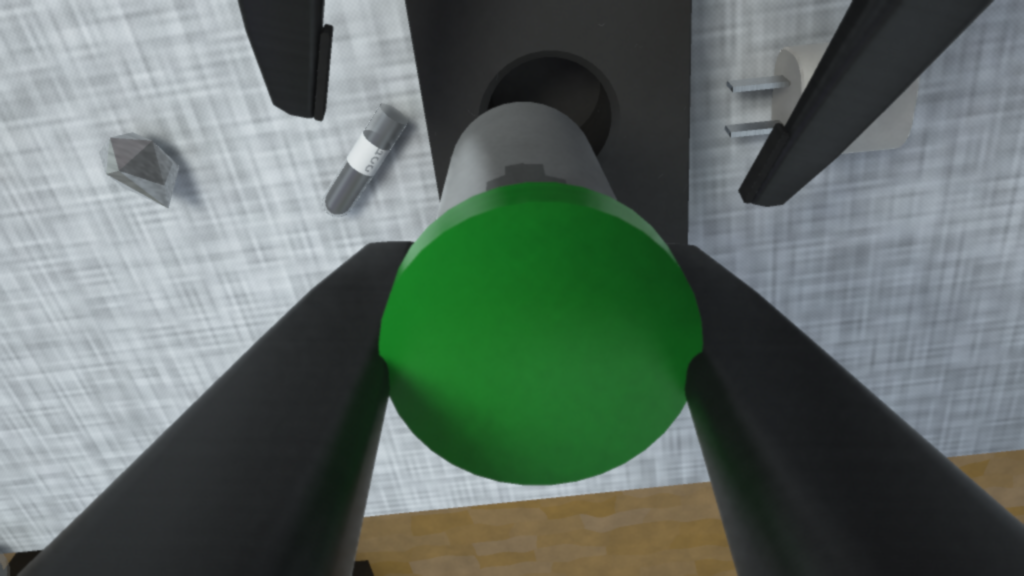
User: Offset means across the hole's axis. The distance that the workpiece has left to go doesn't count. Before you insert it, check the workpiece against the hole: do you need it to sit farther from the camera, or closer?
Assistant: Farther
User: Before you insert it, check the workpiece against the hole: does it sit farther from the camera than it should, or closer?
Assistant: Closer
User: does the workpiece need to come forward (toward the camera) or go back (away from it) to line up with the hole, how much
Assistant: back, 2.9 mm
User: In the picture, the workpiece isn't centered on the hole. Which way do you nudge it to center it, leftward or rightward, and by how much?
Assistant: Rightward, 6.5 mm
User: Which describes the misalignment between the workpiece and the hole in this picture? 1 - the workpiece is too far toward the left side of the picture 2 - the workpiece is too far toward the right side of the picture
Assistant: 1
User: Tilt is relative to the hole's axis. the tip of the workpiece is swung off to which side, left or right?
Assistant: left
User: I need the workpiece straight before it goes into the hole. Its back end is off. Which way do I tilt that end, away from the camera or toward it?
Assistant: Away from the camera.
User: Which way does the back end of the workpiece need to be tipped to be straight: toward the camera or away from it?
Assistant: The back end needs to be tipped away from the camera.
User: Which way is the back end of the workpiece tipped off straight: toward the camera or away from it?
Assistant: The back end is tipped toward the camera.
